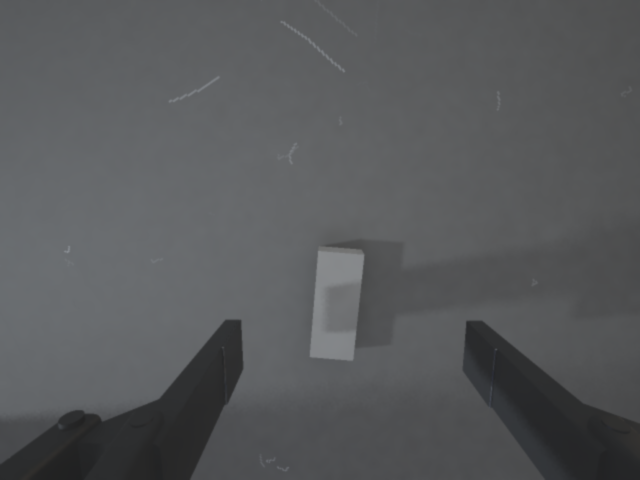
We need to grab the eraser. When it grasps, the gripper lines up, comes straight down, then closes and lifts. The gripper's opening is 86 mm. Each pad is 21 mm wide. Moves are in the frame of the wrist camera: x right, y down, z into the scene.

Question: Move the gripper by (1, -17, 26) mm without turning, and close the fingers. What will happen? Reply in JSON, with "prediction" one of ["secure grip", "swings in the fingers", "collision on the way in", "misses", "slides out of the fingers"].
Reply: {"prediction": "secure grip"}

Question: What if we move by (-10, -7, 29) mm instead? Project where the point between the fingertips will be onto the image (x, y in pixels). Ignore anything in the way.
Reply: (325, 311)

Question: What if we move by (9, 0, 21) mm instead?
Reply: (366, 330)

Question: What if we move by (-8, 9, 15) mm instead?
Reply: (330, 355)

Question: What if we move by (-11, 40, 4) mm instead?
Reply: (324, 442)
